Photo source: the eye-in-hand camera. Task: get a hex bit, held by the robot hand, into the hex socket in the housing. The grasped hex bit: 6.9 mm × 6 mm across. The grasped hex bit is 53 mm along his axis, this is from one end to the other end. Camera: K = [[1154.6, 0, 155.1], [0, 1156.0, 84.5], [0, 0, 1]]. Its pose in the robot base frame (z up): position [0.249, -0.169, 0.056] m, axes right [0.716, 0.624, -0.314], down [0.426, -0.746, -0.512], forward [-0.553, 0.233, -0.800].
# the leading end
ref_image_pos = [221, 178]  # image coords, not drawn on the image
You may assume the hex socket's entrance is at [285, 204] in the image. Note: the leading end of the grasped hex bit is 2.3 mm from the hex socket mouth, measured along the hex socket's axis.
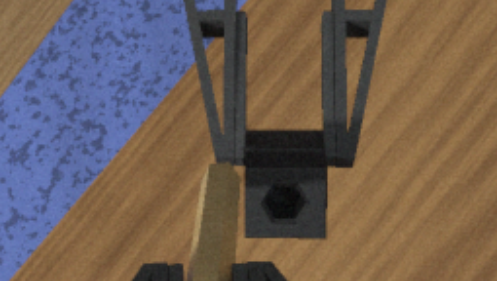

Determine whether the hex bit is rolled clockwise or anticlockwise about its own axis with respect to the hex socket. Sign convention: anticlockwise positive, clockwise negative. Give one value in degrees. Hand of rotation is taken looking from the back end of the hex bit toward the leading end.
6
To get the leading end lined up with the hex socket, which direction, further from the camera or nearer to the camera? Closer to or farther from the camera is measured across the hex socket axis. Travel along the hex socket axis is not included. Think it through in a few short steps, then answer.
Leading end at [221, 178], hex socket at [285, 204]
Gap along the axis ≈ 2.3 mm
Pushed straight in, it lands at [221, 173]
Its miss has a component of 27.7 px nearer to the camera
Scale that way ≈ 5.22 px/mm
Offset = 27.7 / 5.22 = 5.3 mm
=> Further
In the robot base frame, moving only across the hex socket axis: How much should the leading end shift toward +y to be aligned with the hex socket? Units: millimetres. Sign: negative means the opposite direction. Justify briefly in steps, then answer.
Move to the right ≈ 11.6 mm, along [0.78, 0.58, -0.26]
Move further from the camera ≈ 5.3 mm, along [0.25, -0.66, -0.71]
y: 11.6 × 0.58 + 5.3 × -0.66 = 3.2 mm
=> 3.2
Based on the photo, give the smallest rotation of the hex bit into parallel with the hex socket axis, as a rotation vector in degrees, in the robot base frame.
[1, 0, 0]
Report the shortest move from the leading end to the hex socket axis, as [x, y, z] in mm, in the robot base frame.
[10.3, 3.2, -6.8]
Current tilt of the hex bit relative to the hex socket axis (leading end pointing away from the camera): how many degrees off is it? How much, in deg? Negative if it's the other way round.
1
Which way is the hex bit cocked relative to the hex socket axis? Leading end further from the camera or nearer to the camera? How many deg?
Further, 1 deg
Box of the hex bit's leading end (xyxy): [205, 163, 237, 192]
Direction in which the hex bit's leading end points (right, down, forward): [0.09, -0.26, 0.96]
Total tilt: 1 deg
